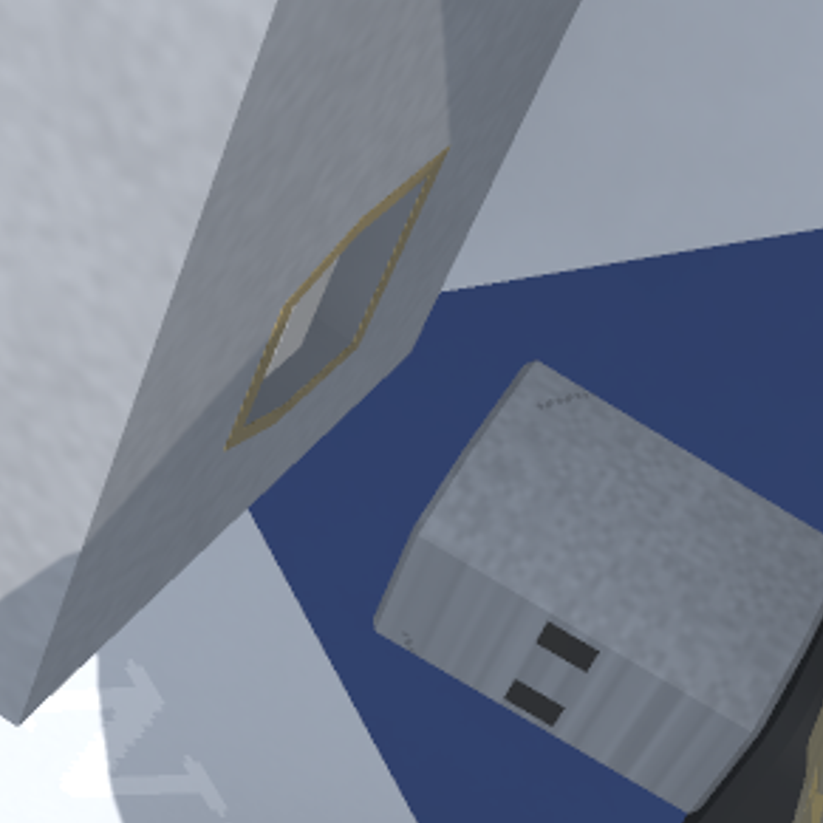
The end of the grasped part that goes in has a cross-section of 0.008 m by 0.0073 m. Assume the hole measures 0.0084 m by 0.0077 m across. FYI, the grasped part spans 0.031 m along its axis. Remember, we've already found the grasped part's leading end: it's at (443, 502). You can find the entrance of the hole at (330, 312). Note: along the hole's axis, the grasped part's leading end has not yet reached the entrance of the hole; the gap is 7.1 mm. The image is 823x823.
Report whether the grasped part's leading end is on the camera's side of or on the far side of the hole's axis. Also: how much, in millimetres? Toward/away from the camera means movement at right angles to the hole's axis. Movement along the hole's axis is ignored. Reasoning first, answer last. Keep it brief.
Leading end at (443, 502), hole at (330, 312)
Gap along the axis ≈ 7.1 mm
Pushed straight in, it lands at (254, 370)
Its miss has a component of 27.2 px towards the camera
Scale that way ≈ 7.11 px/mm
Offset = 27.2 / 7.11 = 3.8 mm
So: 3.8 mm to the camera's side
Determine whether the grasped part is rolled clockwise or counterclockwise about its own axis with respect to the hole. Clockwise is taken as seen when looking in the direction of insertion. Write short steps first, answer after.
Across its leading end, its midline runs from (388, 580) to (494, 430)
Matched to the hole, that would run from (392, 571) to (490, 439)
So it's rolled about 7° counterclockwise
So: Counterclockwise
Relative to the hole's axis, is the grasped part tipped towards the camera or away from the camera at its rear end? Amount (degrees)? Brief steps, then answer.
If it were straight, the grasped part would be seen about 83° from end-on
It's seen about 85° from end-on
Its rear end leans 85 - 83 = 2° away from the camera, so its leading end points towards the camera
So: 2 degrees away
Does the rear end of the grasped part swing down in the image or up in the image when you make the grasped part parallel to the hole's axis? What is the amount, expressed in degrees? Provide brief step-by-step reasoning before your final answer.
Leading end at (443, 502)
10 mm back along its center line: (714, 663)
If it were straight, that would be at (702, 683)
The difference has a component of 23.0 px up in the image
At about 31.11 px/mm, that's 23.0 / 31.11 = 0.7 mm
Its rear end leans asin(0.7 / 10) = 4° that way, so its leading end points down in the image
So: 4 degrees down
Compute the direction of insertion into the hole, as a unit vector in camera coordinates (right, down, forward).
[-0.81, -0.58, -0.08]
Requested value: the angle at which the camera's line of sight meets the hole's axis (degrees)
78
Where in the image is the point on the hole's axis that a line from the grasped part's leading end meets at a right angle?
(507, 437)
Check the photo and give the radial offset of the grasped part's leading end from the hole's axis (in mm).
4.8
